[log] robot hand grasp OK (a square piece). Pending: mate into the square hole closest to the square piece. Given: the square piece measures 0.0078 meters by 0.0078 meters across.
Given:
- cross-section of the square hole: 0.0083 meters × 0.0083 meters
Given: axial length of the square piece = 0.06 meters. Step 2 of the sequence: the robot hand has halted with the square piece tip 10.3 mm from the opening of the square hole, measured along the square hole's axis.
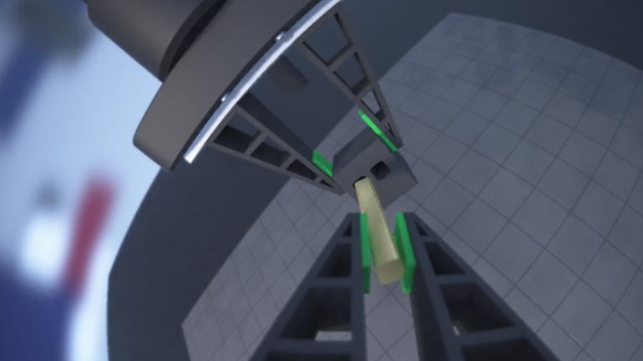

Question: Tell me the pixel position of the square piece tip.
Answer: (365, 186)

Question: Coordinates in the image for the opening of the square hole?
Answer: (362, 185)

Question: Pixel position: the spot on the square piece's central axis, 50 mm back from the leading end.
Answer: (384, 250)

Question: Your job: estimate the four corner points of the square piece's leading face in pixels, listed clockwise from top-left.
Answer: (354, 183), (369, 176), (375, 190), (360, 197)

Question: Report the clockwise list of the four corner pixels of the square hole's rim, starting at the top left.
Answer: (350, 184), (363, 174), (374, 185), (361, 195)

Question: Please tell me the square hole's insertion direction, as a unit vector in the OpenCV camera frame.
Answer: [-0.04, -0.53, 0.85]

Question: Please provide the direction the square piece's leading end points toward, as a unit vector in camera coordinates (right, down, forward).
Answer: [-0.09, -0.49, 0.87]

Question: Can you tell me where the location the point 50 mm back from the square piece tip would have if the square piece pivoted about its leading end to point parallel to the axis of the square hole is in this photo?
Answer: (376, 256)

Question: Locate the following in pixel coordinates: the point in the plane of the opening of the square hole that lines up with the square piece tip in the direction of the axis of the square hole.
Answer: (363, 177)

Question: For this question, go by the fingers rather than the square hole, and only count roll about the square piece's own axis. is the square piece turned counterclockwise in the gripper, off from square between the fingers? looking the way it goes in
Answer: yes

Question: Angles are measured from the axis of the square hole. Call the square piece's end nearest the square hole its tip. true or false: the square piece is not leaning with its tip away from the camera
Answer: false

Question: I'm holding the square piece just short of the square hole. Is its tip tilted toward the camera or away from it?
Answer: Away from the camera.

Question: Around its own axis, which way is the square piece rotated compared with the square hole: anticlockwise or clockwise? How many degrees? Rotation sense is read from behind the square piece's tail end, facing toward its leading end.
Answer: clockwise, 19.5 deg

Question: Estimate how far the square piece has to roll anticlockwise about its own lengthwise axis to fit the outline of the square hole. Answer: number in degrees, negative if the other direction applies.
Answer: +19.5

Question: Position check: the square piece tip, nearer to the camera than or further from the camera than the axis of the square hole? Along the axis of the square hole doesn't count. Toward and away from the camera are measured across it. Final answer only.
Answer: nearer

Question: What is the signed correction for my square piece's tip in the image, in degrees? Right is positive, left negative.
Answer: 3.1°

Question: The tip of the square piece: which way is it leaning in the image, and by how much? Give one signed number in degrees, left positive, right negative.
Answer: 3.1°

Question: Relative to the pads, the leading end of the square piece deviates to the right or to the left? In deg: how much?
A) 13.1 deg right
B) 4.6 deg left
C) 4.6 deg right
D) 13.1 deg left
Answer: B
